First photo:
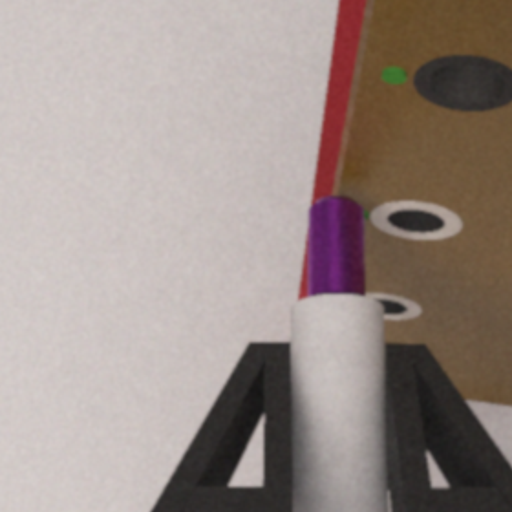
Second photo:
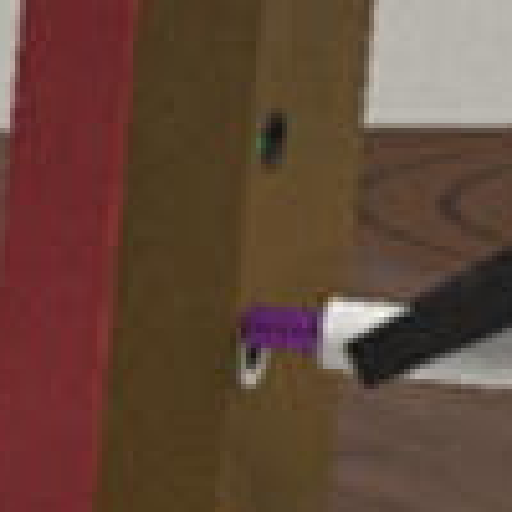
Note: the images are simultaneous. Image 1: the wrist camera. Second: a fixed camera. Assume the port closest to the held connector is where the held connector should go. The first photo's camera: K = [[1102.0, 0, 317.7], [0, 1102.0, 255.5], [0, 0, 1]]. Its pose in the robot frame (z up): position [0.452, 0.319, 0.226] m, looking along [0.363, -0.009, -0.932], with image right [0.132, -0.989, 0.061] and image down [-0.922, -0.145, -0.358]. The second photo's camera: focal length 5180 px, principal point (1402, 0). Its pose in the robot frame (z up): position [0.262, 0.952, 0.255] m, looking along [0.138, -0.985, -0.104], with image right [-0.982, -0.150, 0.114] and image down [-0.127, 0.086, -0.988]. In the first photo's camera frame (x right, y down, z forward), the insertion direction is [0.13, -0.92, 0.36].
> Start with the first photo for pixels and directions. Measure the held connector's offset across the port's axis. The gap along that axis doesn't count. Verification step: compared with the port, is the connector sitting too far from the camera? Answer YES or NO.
NO
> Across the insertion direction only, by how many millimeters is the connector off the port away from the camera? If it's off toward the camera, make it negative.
-5.4 mm
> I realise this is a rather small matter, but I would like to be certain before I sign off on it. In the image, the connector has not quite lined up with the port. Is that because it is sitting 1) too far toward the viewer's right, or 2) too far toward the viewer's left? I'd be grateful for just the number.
2
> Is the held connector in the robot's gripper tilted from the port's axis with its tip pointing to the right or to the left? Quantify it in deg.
left, 8°
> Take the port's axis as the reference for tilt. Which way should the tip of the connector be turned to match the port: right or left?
Right
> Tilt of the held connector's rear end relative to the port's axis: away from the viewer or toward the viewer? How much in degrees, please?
0°
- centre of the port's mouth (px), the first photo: (416, 221)
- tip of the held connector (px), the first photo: (336, 203)
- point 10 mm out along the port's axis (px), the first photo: (406, 312)
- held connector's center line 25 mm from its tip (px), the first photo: (338, 457)
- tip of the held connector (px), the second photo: (244, 324)
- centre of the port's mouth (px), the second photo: (254, 350)
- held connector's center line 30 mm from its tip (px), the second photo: (474, 349)
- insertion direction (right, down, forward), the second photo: [-0.98, -0.13, 0.14]
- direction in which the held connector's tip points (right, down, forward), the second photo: [-0.99, -0.11, 0.01]
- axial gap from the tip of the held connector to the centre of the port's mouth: 1.5 mm
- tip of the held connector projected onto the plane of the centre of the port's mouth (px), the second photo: (233, 323)
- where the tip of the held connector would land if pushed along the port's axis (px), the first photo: (338, 189)
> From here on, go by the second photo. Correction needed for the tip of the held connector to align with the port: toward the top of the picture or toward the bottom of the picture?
down
